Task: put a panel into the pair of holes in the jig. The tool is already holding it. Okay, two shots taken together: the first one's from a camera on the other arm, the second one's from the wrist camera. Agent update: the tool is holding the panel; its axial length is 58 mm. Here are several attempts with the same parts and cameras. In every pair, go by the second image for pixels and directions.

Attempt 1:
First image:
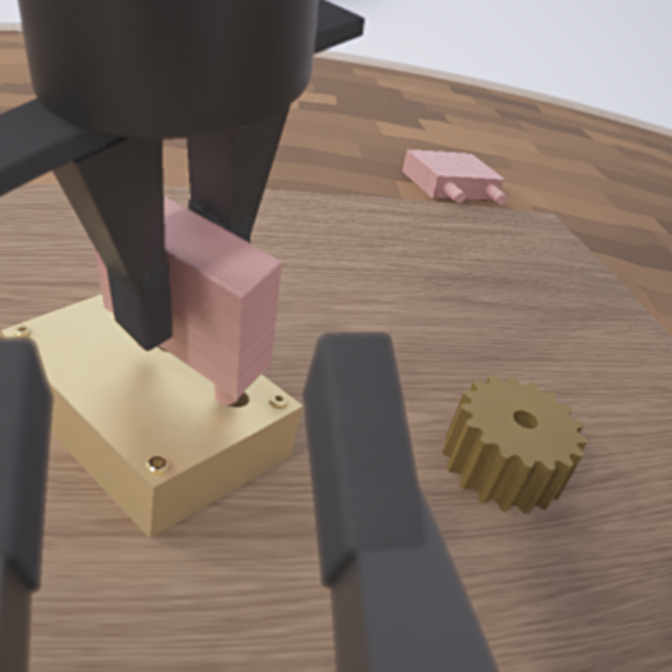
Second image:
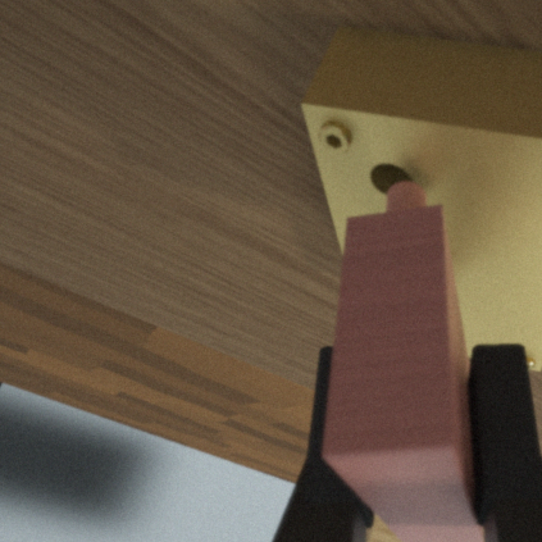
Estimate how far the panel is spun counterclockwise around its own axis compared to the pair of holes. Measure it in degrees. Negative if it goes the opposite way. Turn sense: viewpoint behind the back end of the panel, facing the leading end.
9
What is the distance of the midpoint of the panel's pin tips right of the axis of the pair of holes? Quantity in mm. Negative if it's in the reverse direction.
6.5
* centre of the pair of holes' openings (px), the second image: (397, 236)
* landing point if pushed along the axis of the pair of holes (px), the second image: (424, 242)
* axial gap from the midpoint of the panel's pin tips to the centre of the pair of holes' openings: 3.9 mm

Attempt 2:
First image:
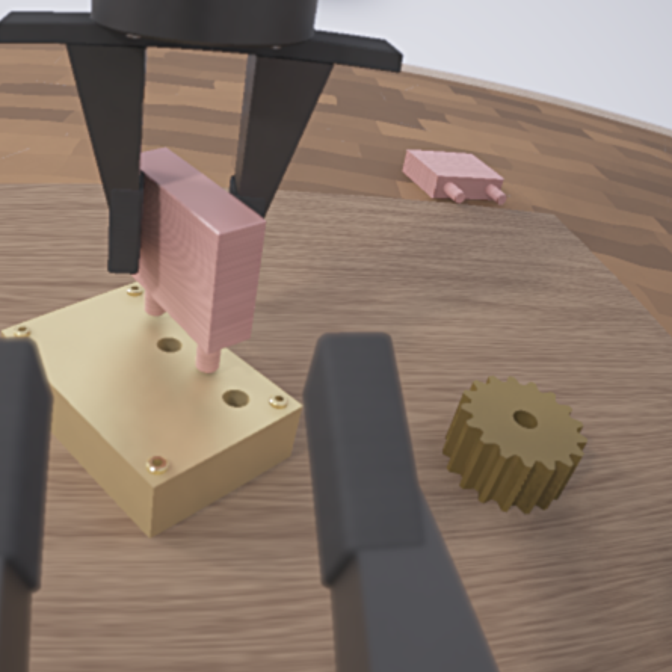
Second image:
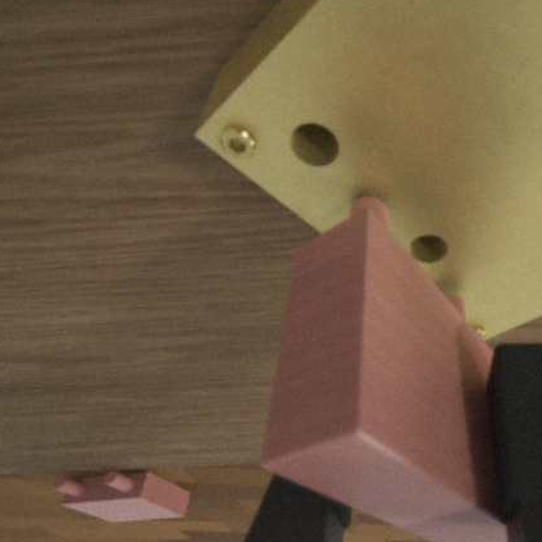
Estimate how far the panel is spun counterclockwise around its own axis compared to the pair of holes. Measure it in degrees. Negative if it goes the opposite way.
-7
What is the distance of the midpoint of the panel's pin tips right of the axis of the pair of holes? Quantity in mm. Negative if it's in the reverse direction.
7.9
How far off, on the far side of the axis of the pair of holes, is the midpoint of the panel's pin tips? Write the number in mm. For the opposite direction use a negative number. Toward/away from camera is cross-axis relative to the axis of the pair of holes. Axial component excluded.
14.6
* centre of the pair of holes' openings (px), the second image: (378, 203)
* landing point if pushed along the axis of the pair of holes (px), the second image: (413, 255)
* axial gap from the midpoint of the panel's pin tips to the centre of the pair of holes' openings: 2.1 mm

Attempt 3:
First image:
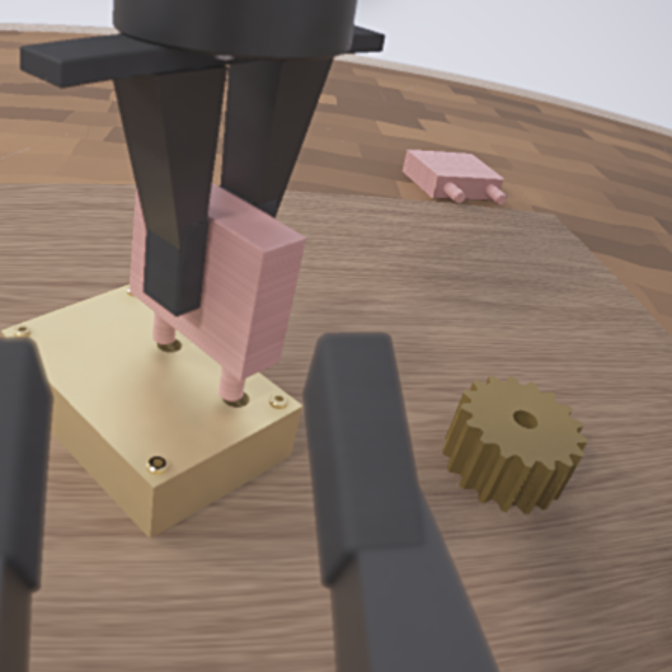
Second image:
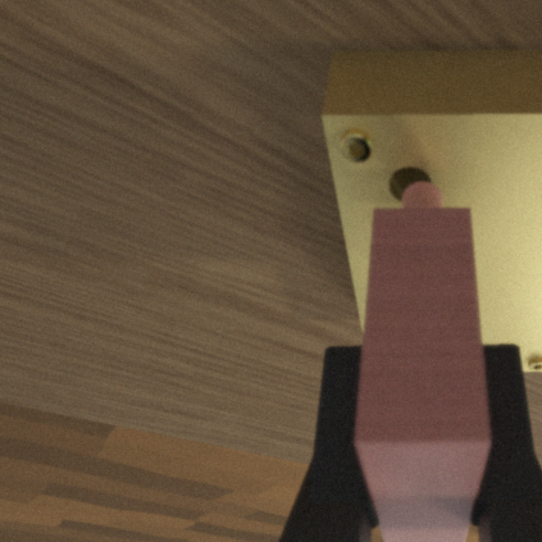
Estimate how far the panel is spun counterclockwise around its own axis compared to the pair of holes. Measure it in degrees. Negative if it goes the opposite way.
0
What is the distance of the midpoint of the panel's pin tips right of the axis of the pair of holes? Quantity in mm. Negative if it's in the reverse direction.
2.4
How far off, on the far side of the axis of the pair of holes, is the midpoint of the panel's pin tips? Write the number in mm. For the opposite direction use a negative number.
0.6
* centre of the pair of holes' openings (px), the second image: (412, 247)
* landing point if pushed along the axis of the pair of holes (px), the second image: (422, 249)
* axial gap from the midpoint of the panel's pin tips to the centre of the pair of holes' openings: 2.9 mm

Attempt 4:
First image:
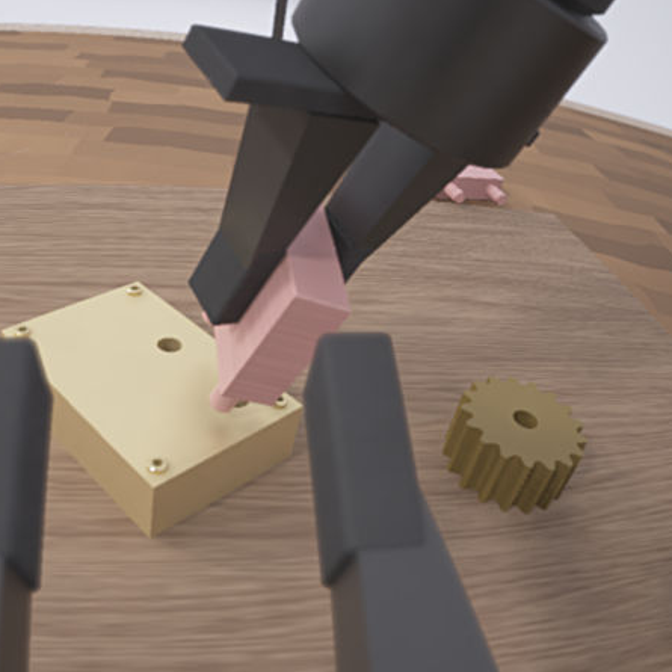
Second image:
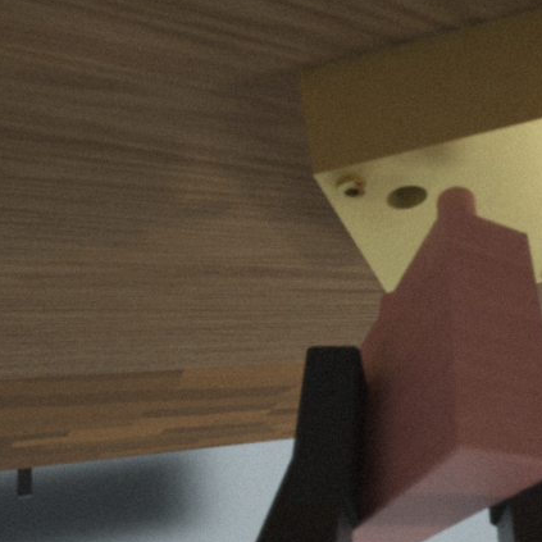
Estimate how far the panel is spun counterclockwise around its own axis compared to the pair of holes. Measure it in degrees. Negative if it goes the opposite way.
-34
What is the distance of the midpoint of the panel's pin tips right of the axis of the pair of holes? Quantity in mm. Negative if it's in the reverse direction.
-0.2
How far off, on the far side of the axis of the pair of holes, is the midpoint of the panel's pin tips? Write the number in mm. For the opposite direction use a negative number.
-6.3
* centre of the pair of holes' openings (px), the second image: (418, 233)
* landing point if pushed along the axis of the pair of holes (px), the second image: (415, 221)
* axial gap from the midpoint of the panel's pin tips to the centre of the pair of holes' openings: 8.8 mm

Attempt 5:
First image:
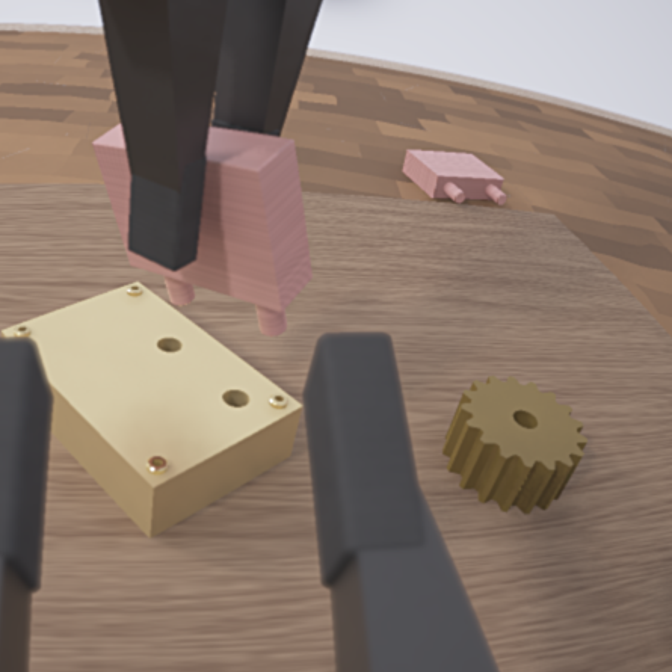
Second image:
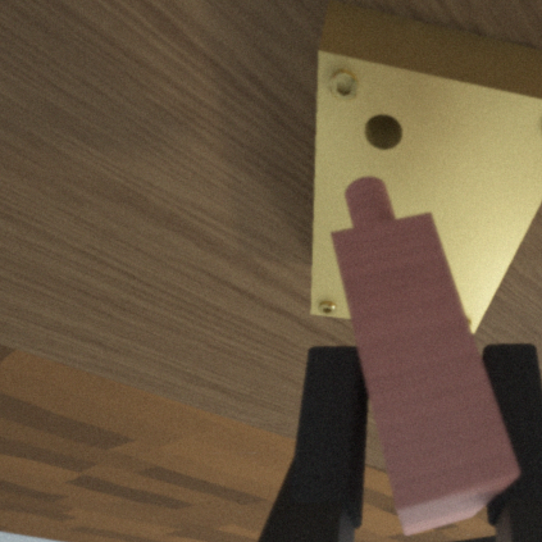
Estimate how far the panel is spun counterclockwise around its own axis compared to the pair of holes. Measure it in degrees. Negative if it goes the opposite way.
12
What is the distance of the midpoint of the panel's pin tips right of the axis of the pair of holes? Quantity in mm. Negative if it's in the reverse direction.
0.3
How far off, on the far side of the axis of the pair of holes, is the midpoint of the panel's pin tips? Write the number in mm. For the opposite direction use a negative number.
-7.6
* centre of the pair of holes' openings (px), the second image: (374, 191)
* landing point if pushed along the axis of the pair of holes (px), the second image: (377, 166)
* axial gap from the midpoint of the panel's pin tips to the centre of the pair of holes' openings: 26.9 mm
